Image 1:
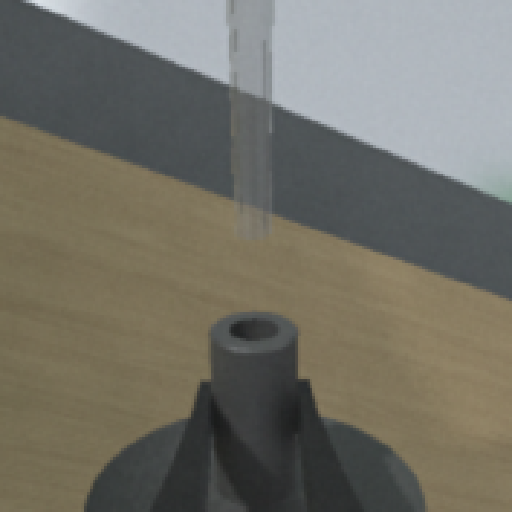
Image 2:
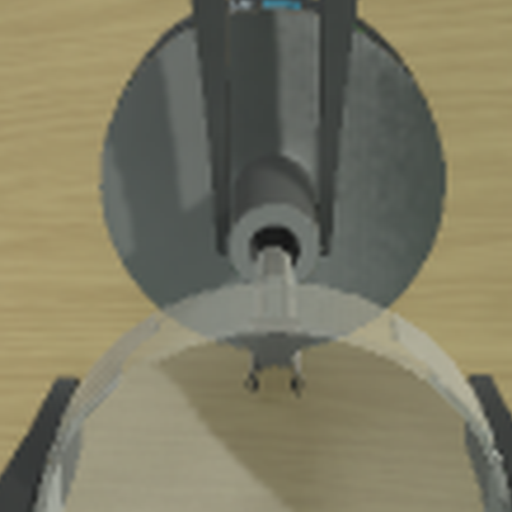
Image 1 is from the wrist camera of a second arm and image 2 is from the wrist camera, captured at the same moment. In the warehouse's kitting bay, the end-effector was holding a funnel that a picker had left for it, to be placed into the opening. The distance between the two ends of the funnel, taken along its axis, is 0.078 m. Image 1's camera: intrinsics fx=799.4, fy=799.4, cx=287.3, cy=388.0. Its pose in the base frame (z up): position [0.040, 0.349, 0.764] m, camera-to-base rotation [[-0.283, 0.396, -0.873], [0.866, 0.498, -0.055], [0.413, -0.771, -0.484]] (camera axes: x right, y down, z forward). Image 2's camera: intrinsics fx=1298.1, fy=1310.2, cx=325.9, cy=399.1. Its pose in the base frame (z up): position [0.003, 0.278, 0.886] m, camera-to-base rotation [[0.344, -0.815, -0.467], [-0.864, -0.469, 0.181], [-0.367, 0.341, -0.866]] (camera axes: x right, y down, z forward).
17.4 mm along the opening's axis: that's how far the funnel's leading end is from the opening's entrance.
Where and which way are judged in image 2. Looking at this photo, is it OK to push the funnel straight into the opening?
No. Shift the funnel 4 mm further from the camera. Then guide it straight in.
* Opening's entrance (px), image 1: (253, 329)
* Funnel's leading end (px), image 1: (252, 233)
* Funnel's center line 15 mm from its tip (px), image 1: (251, 128)
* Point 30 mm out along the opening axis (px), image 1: (251, 140)
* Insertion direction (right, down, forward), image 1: [-0.01, 0.86, 0.51]
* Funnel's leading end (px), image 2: (274, 263)
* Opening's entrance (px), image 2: (274, 249)
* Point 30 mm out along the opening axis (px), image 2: (274, 319)
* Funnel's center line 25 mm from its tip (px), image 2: (274, 328)
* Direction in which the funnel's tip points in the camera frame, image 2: [-0.04, -0.42, 0.91]
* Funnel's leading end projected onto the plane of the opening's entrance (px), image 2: (273, 226)
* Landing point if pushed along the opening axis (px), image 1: (254, 340)
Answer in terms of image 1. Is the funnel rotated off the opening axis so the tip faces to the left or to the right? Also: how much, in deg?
0°
